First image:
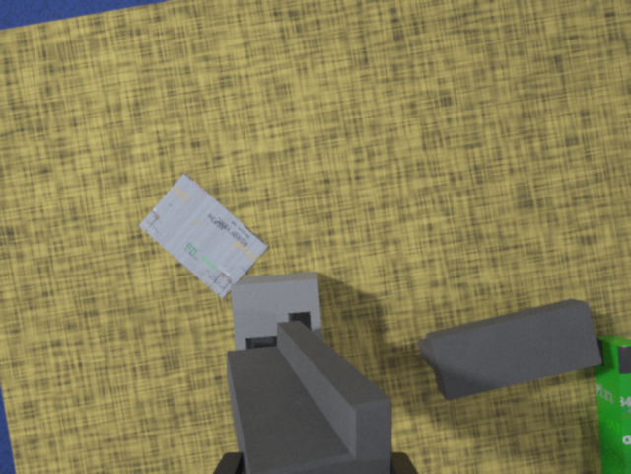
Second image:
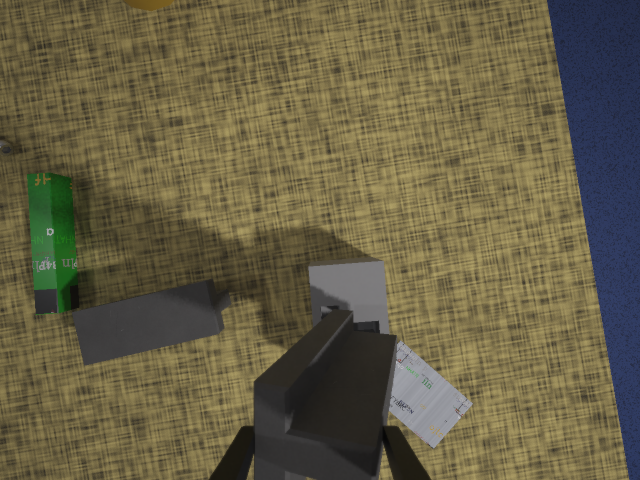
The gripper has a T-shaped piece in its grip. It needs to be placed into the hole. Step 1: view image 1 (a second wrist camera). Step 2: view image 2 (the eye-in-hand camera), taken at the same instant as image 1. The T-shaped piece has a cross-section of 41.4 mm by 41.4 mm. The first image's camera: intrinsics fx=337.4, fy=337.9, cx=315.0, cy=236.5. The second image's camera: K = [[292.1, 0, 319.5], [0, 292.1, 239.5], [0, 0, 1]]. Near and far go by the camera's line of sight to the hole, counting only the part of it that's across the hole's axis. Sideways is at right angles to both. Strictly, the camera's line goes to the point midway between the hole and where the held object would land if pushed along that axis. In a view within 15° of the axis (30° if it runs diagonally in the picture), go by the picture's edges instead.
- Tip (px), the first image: (264, 359)
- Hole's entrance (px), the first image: (279, 347)
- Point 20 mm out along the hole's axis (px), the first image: (275, 358)
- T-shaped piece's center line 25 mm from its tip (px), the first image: (272, 375)
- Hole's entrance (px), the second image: (351, 333)
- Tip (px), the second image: (364, 342)
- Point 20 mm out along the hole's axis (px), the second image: (354, 342)
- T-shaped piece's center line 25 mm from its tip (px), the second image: (357, 357)
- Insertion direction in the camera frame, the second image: [0.00, 0.00, 1.00]
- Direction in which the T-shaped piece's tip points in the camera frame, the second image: [0.31, -0.01, 0.95]
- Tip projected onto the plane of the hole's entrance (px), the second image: (360, 332)
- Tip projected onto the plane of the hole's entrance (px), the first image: (268, 347)

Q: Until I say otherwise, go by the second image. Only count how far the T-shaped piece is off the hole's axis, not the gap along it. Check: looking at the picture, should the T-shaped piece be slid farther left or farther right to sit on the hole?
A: Farther left

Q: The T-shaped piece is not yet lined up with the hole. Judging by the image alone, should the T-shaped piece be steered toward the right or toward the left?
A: Toward the left

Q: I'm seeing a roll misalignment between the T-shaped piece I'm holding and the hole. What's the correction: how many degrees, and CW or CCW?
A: 4° CCW

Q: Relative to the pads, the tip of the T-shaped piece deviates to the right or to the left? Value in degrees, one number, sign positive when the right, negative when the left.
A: 18

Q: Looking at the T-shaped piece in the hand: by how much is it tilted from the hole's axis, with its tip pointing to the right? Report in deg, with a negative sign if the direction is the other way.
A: 17

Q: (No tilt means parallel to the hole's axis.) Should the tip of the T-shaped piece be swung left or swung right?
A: It should be swung left.

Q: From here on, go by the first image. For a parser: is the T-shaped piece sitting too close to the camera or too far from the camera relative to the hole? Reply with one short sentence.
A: It is too far from the camera.
